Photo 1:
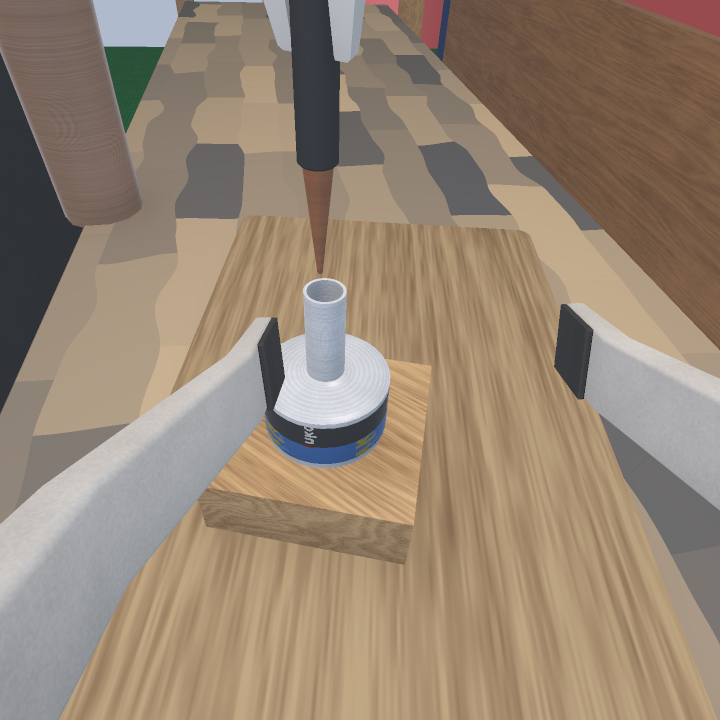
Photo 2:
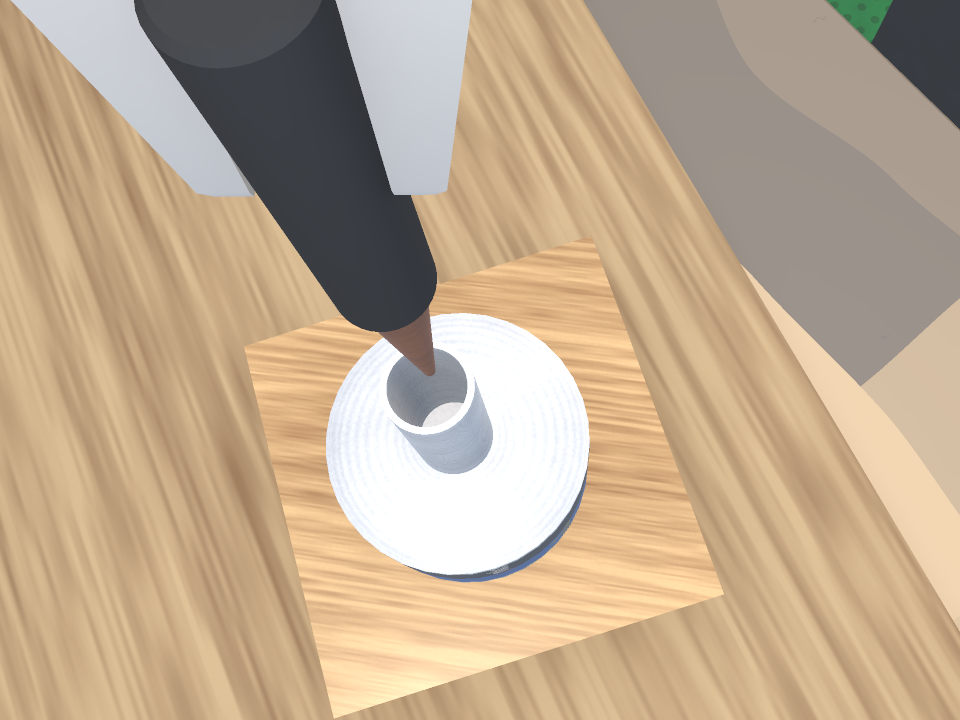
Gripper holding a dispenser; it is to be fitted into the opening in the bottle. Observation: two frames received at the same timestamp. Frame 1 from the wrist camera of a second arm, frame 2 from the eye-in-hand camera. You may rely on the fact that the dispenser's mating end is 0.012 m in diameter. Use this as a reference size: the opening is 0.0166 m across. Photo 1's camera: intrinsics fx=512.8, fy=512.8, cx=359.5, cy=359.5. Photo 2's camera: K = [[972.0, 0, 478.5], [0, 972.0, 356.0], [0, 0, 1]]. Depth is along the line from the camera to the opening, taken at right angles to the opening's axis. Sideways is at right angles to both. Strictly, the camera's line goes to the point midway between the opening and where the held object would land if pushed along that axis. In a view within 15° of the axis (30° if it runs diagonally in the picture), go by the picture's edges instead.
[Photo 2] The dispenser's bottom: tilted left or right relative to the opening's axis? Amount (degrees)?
0 degrees
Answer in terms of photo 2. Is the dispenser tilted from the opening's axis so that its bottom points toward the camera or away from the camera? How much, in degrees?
0 degrees
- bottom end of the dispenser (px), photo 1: [320, 272]
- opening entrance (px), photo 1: [324, 290]
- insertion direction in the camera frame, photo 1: [-0.04, 0.72, 0.69]
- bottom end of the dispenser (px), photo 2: [429, 370]
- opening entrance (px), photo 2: [426, 387]
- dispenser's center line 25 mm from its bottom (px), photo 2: [409, 330]
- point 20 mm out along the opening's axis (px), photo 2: [411, 359]
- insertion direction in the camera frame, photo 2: [0.09, 0.28, 0.96]
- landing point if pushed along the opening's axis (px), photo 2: [436, 382]
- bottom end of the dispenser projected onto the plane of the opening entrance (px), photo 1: [320, 290]
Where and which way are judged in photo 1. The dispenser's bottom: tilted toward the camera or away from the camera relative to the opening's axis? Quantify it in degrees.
0 degrees
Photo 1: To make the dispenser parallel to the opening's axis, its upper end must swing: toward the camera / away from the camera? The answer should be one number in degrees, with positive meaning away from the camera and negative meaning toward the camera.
0
